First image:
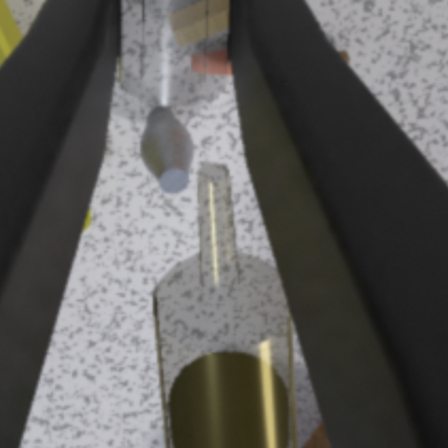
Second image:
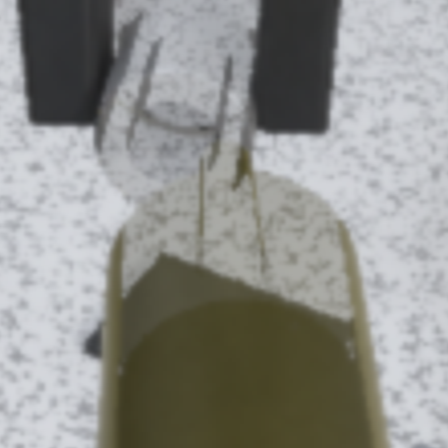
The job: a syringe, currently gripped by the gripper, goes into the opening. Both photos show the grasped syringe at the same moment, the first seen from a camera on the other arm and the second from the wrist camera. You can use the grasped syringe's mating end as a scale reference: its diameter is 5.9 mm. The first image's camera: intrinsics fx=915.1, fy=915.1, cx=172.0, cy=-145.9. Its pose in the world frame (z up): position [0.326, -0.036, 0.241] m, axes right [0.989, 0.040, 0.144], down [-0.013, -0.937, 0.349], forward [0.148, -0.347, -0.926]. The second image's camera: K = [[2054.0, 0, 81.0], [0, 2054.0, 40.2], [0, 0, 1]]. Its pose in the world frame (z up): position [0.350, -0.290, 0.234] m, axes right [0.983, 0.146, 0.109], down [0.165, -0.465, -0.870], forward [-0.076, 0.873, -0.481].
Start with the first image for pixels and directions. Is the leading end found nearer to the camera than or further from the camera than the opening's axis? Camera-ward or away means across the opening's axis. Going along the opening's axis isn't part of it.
Nearer
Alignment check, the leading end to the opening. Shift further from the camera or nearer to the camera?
Further
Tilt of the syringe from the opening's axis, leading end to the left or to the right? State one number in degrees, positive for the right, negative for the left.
-6
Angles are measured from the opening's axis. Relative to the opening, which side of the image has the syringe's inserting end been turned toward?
Left
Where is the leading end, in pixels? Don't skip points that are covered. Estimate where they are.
x=213, y=172
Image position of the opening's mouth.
x=173, y=79
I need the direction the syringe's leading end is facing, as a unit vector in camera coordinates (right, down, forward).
[-0.07, -0.96, -0.27]
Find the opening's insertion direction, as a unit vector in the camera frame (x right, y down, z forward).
[0.03, -0.96, -0.26]
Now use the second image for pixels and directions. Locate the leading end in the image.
x=226, y=162
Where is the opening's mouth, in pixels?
x=173, y=143
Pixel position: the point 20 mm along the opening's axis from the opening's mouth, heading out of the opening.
x=152, y=237
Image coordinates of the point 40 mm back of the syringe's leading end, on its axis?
x=239, y=400
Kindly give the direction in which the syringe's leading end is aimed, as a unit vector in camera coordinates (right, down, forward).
[0.04, -0.39, 0.92]
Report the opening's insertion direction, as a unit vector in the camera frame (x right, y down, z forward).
[0.14, -0.38, 0.91]
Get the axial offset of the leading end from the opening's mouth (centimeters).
1.26 cm
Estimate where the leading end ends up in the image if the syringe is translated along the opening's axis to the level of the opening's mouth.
x=235, y=106
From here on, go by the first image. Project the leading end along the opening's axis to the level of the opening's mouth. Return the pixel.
x=216, y=95
